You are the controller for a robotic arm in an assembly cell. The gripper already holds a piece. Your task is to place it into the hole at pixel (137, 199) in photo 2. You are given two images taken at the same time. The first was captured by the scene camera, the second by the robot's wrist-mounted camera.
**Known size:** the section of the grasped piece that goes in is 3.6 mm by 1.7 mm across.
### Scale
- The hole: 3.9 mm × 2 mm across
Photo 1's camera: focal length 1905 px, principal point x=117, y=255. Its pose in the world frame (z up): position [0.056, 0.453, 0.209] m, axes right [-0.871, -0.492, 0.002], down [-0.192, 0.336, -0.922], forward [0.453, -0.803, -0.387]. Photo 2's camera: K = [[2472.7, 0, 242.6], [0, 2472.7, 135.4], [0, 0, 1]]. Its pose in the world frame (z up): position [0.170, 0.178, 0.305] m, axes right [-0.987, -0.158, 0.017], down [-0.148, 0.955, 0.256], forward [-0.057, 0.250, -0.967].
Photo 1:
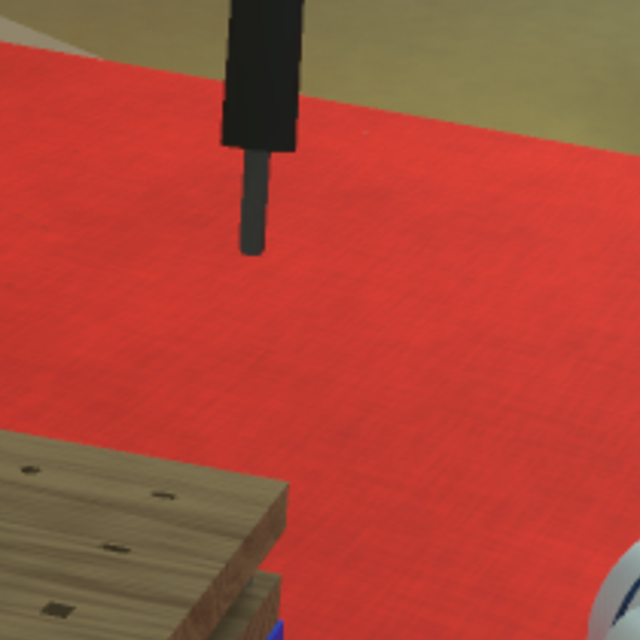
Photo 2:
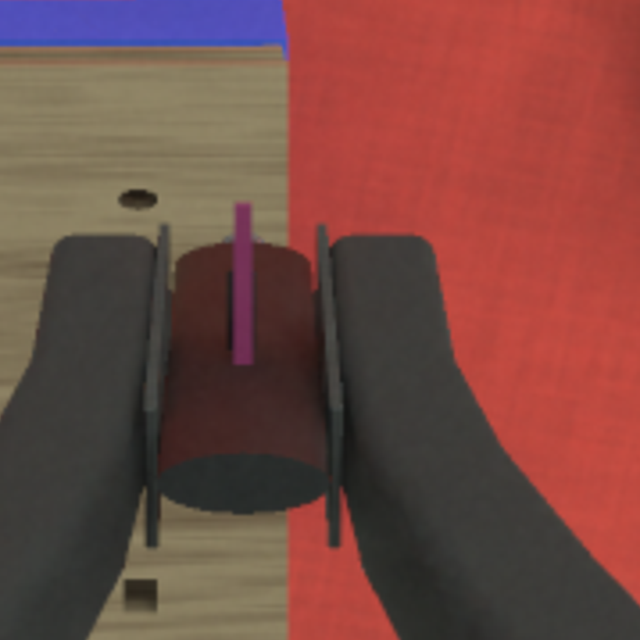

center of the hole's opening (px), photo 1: x=164, y=495
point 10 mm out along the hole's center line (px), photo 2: x=135, y=215
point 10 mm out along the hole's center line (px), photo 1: x=168, y=428
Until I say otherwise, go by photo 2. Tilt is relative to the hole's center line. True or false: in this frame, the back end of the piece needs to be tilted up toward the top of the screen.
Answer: False
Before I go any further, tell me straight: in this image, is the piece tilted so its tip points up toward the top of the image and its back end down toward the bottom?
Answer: No
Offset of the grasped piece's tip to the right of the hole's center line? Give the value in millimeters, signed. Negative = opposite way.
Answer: 9.6
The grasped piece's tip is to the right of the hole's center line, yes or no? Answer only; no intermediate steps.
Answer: yes
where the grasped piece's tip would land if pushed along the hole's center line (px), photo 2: x=236, y=179
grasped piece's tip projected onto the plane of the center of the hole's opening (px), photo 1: x=233, y=502
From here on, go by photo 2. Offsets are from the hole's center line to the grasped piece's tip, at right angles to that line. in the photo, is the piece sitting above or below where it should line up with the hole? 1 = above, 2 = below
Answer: 1
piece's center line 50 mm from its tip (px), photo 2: x=243, y=344
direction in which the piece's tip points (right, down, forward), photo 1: [-0.05, 0.97, 0.23]
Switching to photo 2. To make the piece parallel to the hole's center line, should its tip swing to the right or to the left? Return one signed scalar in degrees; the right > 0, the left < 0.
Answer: -1
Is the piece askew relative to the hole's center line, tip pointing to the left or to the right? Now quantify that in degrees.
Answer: right, 1°
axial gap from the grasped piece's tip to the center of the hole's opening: 36.1 mm
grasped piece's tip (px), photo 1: x=251, y=255
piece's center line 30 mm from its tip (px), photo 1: x=265, y=33
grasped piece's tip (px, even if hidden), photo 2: x=243, y=241
